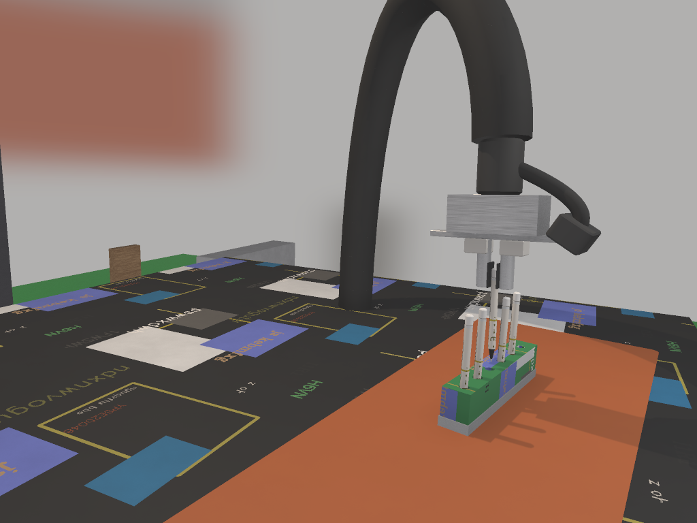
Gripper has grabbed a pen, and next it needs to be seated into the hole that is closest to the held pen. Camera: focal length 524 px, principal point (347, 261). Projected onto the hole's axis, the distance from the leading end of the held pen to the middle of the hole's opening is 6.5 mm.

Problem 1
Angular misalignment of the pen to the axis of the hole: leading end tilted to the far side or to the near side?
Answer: near side
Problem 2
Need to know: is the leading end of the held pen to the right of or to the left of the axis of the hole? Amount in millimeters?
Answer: right, 0.9 mm
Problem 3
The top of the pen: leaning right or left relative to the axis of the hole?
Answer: left
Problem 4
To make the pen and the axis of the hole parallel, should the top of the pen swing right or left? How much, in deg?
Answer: right, 2°
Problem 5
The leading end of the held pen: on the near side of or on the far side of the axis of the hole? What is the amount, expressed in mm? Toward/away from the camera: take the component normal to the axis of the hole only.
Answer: Can't tell exactly from this view: probably between 8.0 mm to the near side and 4.0 mm to the far side. A closer look or another angle would help.
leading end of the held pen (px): (491, 361)
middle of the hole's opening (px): (489, 368)
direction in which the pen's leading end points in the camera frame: [-0.01, 0.99, 0.12]
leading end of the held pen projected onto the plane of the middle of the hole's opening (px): (490, 367)
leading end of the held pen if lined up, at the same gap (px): (490, 362)
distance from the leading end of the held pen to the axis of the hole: 2.5 mm
